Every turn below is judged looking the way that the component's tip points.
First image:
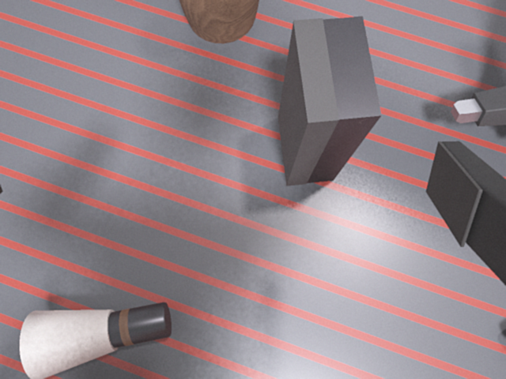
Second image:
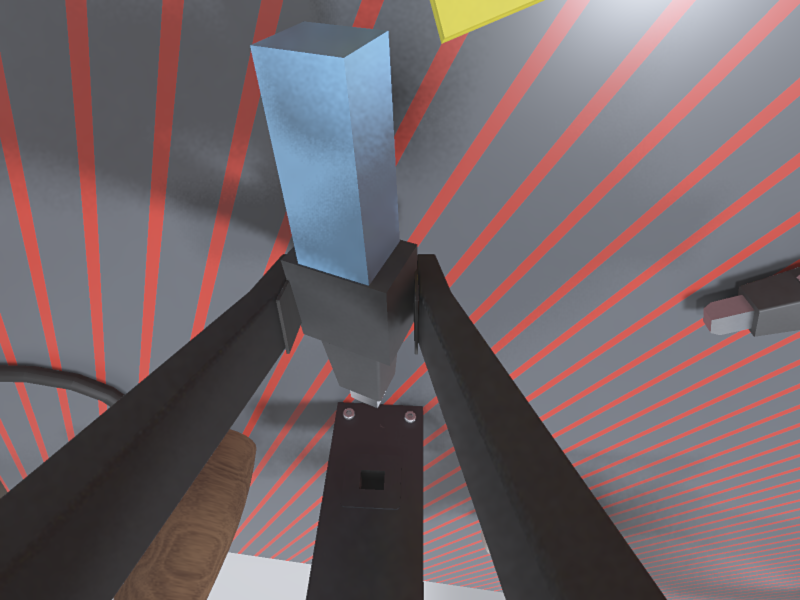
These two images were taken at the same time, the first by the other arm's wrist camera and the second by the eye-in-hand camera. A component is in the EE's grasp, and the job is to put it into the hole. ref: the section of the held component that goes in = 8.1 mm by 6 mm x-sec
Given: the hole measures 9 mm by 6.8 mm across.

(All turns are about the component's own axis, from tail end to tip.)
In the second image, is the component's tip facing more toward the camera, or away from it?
Away
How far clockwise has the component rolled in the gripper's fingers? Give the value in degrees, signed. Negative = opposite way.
23.2
